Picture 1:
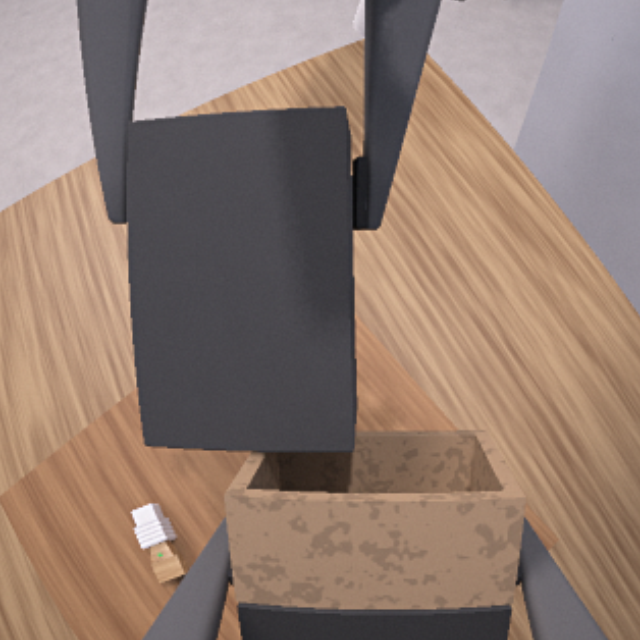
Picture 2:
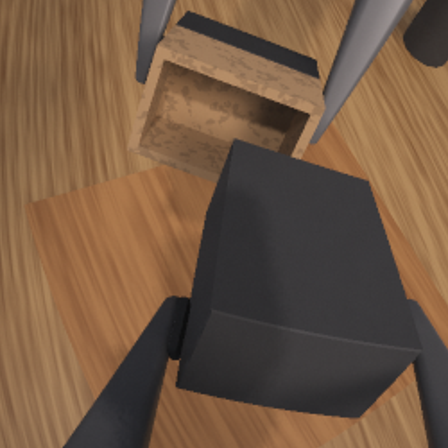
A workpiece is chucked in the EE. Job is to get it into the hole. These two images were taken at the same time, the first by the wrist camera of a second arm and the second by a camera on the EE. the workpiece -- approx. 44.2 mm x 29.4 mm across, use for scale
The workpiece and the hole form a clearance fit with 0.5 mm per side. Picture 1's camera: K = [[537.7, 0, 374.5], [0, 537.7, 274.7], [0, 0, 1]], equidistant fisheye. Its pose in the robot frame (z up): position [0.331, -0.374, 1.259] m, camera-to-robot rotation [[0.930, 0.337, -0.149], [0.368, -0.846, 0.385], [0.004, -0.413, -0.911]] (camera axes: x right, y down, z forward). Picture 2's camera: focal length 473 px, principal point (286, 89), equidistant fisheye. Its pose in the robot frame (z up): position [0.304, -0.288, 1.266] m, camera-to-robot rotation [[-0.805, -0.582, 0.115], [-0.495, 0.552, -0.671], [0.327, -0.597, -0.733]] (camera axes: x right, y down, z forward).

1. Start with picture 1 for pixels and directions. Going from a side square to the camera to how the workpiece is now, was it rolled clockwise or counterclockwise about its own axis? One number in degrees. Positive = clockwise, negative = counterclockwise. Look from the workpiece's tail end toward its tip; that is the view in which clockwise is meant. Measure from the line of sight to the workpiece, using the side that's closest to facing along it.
13
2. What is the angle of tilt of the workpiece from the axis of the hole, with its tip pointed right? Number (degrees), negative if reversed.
1
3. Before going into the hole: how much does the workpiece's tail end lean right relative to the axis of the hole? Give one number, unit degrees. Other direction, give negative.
-1
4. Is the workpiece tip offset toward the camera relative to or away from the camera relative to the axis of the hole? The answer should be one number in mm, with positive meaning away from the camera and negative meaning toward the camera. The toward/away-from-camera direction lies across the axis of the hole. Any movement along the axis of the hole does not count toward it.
17
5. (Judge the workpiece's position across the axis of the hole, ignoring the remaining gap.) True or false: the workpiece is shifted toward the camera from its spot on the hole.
False
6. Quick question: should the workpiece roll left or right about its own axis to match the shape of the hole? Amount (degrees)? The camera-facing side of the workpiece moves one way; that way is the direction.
Left, 1 degree
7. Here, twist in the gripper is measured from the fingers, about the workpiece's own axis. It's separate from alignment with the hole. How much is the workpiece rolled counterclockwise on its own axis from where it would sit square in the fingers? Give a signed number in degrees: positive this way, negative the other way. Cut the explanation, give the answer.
-21
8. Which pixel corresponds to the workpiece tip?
(258, 428)
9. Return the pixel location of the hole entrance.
(375, 461)
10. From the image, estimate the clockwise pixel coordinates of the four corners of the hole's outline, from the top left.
(277, 433), (475, 434), (504, 490), (246, 488)
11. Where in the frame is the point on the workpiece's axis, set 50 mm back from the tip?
(248, 204)
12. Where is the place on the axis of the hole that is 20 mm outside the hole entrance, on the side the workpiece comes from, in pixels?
(376, 364)
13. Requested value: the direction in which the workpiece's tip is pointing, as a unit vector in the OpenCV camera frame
[0.02, 1.00, 0.07]
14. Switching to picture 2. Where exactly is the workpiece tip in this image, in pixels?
(286, 197)
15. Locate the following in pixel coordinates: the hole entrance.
(221, 130)
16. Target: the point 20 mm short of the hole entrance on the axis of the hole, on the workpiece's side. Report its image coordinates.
(211, 165)
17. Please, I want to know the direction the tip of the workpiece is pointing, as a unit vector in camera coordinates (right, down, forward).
[-0.03, -0.37, 0.93]
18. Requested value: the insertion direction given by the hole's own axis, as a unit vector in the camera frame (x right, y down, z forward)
[0.00, -0.38, 0.93]
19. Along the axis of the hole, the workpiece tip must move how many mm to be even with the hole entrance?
2 mm
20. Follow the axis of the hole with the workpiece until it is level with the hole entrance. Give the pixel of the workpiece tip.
(286, 194)
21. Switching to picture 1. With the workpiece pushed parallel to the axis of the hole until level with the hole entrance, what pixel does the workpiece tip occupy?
(259, 434)
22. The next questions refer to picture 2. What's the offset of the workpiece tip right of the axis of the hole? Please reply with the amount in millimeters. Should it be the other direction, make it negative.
22
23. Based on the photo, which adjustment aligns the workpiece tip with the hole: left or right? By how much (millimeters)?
Left, 22 mm
